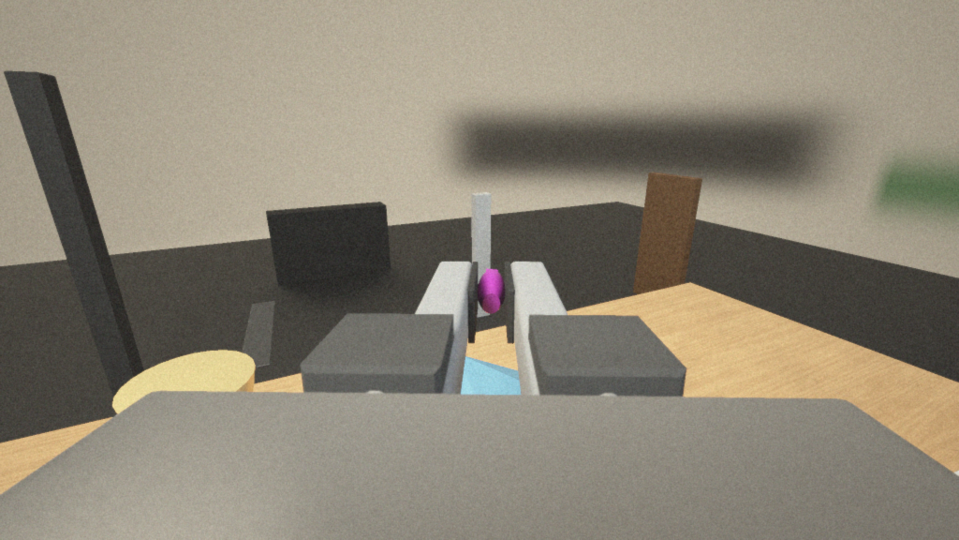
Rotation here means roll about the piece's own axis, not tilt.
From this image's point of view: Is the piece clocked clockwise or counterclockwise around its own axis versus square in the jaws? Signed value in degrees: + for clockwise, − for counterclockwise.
6
